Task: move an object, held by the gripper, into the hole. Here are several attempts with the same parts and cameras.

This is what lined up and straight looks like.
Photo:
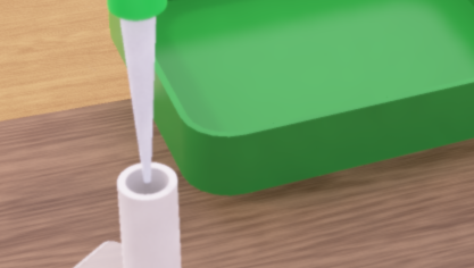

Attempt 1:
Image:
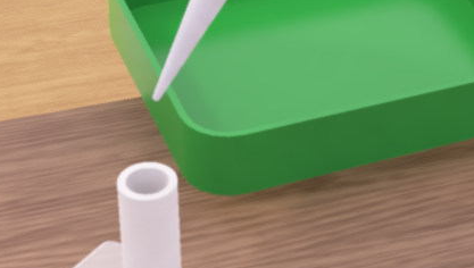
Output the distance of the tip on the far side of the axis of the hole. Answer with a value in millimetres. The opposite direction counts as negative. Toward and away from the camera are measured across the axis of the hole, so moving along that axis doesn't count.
-2
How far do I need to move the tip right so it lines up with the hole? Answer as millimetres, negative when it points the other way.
-3
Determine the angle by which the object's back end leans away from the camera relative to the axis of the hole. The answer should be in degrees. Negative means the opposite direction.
-20
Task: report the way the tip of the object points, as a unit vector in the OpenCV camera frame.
[-0.40, 0.59, 0.70]

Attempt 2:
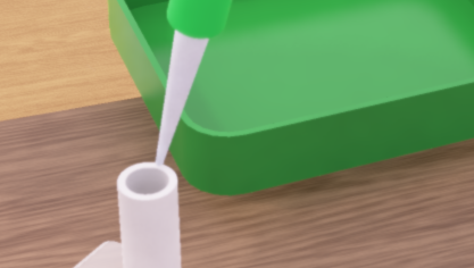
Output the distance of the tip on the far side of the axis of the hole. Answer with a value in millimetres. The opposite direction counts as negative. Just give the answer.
6
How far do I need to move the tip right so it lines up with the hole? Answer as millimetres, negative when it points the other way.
-3
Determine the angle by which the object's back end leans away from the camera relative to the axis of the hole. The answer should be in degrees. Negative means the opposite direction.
-12
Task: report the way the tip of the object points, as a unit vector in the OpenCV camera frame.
[-0.26, 0.71, 0.66]

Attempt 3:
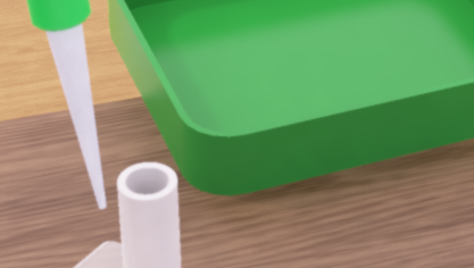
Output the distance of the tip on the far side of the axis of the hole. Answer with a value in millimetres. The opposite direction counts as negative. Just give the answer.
-9
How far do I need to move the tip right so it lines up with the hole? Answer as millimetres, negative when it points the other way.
11
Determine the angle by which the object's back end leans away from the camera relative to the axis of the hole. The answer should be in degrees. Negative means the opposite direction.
8
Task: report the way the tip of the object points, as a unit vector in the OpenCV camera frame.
[0.10, 0.89, 0.45]

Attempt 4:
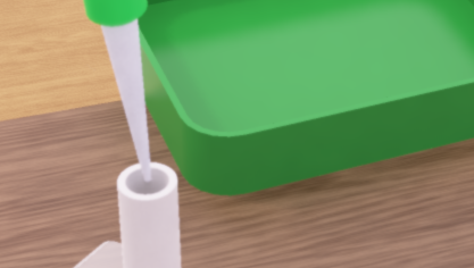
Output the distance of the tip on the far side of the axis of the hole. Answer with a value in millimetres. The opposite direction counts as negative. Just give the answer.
-9
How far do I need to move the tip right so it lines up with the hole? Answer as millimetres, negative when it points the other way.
0
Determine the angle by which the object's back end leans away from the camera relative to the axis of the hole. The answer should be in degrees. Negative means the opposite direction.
-4
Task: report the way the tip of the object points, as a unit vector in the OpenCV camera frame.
[0.04, 0.79, 0.61]

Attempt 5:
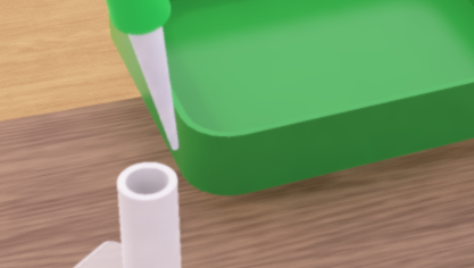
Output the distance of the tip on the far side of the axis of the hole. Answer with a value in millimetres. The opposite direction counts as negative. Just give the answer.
6
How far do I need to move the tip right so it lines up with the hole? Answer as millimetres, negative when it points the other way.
-7
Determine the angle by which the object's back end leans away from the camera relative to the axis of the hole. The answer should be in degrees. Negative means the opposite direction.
-16
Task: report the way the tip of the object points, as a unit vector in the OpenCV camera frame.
[0.04, 0.65, 0.76]

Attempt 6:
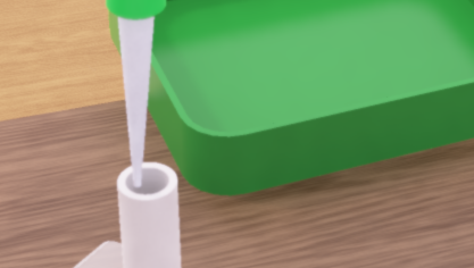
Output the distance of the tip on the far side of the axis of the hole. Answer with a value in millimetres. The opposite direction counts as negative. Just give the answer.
-3
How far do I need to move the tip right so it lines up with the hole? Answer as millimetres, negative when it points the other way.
2
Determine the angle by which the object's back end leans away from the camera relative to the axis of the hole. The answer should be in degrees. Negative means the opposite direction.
2
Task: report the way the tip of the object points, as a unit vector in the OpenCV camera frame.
[-0.08, 0.85, 0.51]

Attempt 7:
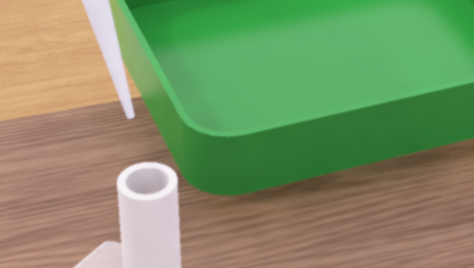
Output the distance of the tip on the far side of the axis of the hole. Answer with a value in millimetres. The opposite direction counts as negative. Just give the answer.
-3
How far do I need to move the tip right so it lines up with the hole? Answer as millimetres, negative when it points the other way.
3
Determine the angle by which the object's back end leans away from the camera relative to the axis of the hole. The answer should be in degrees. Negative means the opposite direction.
14
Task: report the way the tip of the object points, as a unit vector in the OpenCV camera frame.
[0.21, 0.91, 0.36]
